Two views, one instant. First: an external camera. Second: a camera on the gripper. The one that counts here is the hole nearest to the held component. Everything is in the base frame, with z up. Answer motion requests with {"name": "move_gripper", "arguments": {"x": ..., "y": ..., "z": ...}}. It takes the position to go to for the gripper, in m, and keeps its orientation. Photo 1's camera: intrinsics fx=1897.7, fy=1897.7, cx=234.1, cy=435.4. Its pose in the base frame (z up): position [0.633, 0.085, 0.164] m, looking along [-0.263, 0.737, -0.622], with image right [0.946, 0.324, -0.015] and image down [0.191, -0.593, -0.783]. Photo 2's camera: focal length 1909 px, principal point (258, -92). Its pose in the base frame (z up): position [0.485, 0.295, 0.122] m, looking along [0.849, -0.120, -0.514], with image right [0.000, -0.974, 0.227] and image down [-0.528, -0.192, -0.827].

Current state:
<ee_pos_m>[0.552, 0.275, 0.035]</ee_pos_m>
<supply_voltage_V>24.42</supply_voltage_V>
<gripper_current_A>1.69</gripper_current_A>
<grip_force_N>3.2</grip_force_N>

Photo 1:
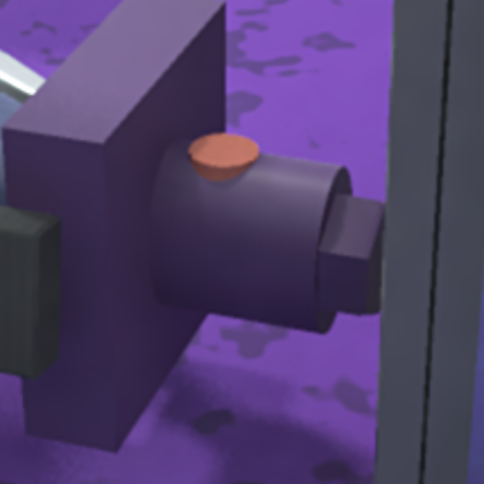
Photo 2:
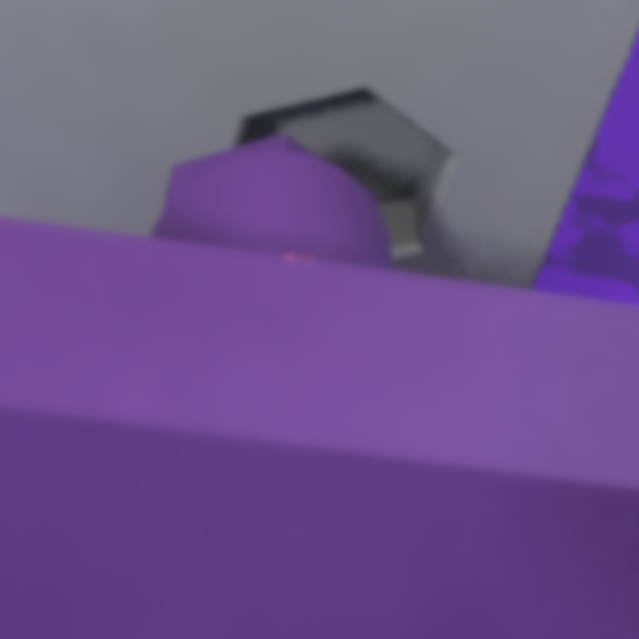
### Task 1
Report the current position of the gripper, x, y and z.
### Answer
[0.552, 0.275, 0.035]
